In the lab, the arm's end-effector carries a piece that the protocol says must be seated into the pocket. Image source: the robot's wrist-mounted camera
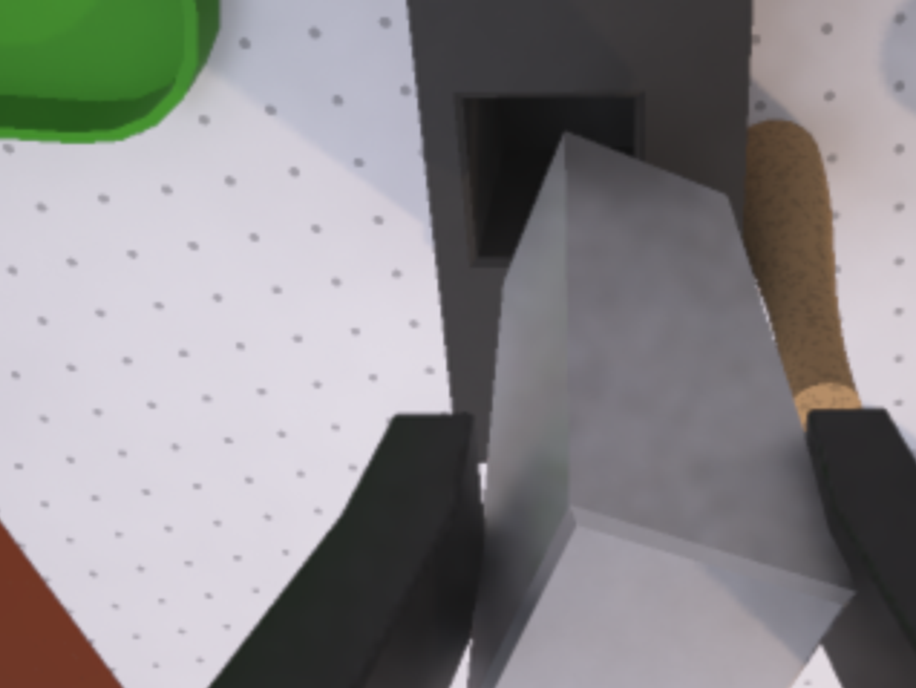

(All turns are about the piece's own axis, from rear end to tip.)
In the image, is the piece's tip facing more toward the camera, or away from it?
away

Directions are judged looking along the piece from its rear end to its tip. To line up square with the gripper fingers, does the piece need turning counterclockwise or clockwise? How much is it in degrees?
counterclockwise, 24 degrees

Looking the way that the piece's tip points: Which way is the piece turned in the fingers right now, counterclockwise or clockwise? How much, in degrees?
clockwise, 24 degrees

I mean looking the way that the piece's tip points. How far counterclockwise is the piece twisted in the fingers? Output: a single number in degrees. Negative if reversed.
-24
